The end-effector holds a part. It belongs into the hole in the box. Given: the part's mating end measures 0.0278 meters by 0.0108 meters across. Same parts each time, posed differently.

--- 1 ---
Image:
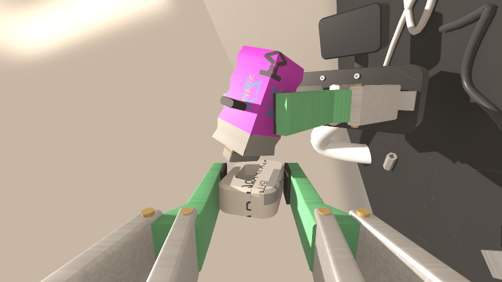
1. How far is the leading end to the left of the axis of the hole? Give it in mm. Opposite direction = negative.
5.6

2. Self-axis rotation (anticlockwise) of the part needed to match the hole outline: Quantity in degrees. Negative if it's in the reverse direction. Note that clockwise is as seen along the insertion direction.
26.9

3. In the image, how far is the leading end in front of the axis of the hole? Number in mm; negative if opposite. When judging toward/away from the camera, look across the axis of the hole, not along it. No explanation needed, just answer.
-2.4

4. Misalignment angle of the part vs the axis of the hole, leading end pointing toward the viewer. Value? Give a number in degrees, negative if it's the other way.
0.2
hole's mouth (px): (248, 171)
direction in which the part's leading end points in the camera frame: [-0.33, 0.93, 0.18]

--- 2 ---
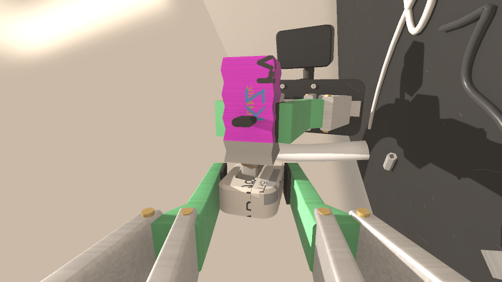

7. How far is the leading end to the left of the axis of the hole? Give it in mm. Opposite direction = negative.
-3.7

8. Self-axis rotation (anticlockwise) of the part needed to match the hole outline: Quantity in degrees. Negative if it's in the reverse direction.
-0.6

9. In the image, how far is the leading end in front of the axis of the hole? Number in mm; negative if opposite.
0.8

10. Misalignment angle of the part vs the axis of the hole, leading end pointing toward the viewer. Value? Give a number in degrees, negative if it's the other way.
0.1
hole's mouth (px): (248, 171)
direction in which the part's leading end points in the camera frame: [0.00, 0.98, 0.22]

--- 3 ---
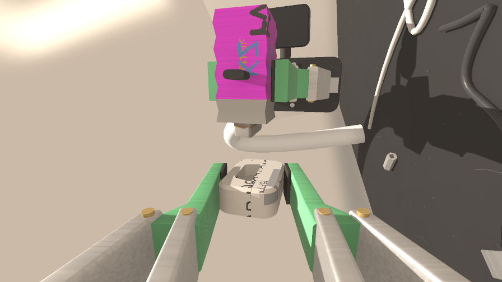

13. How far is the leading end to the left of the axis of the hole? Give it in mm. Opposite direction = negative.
0.0

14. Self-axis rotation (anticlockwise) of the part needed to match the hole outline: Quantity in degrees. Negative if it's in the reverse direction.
0.0

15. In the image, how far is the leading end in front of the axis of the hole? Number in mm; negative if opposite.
0.0

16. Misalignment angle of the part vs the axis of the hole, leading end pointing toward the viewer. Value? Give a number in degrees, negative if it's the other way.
0.0
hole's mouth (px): (248, 171)
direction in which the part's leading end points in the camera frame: [0.00, 0.98, 0.22]

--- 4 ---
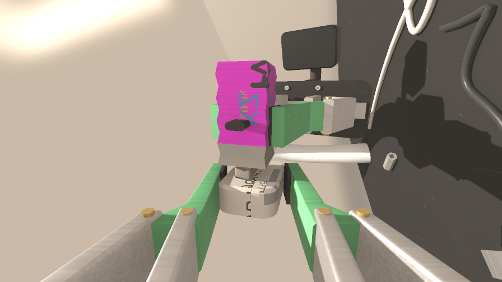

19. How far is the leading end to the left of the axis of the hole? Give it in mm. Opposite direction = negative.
0.0

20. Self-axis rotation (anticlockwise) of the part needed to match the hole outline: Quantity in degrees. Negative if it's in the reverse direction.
0.0

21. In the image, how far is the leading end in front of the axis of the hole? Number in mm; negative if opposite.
0.1

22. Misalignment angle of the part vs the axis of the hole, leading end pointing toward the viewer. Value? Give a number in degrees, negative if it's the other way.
0.4
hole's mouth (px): (248, 171)
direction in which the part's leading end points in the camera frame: [-0.01, 0.98, 0.21]

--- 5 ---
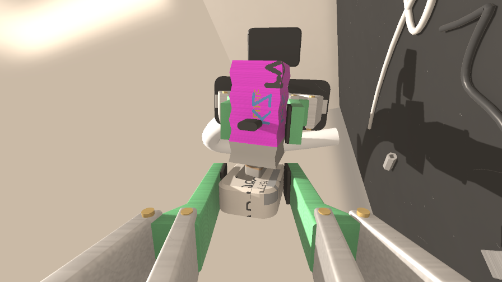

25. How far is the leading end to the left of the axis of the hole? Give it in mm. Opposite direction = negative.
-6.1

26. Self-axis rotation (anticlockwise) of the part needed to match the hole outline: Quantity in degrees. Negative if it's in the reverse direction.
2.5

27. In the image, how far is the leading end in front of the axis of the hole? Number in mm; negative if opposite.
-1.7

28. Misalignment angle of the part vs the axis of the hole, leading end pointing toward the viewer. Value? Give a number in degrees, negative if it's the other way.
-2.0
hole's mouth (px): (248, 171)
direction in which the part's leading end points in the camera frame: [-0.04, 0.97, 0.25]

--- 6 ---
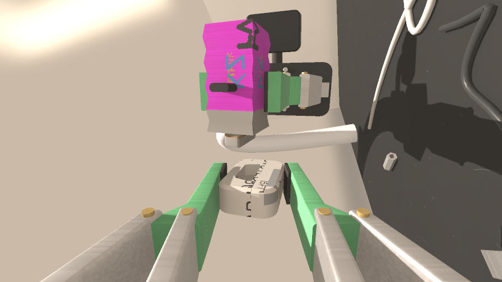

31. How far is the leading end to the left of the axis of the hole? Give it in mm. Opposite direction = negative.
4.9

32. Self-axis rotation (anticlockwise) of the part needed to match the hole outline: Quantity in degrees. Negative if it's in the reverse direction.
5.4

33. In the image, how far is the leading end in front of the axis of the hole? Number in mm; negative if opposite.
-1.5

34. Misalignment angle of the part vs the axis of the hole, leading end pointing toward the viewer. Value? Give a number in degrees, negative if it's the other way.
0.0
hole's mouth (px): (248, 171)
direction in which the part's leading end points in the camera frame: [0.00, 0.98, 0.22]

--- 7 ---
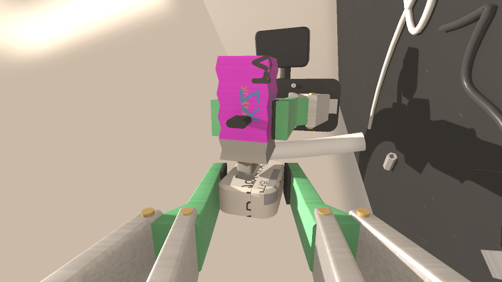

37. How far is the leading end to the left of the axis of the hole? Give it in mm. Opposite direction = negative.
-0.9

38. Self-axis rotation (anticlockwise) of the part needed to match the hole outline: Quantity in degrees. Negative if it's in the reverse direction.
0.0

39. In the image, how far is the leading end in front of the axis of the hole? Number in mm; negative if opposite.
-2.5

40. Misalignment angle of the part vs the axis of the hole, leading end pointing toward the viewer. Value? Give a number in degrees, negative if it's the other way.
-4.5
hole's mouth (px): (248, 171)
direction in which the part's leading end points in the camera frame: [-0.01, 0.96, 0.29]

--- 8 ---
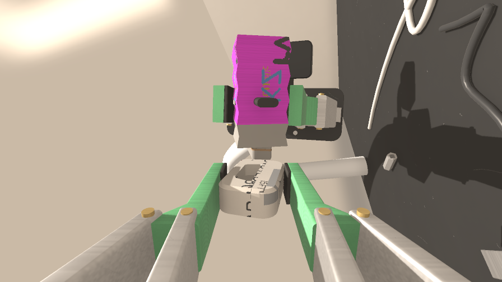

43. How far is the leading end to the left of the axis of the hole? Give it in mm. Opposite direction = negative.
-5.8

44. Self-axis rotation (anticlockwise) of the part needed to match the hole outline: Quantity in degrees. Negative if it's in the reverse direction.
-24.1

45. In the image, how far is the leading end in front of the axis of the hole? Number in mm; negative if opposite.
0.6

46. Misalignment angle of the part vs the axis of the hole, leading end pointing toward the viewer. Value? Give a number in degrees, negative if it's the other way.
0.0
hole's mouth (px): (248, 171)
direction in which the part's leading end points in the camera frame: [0.00, 0.98, 0.22]
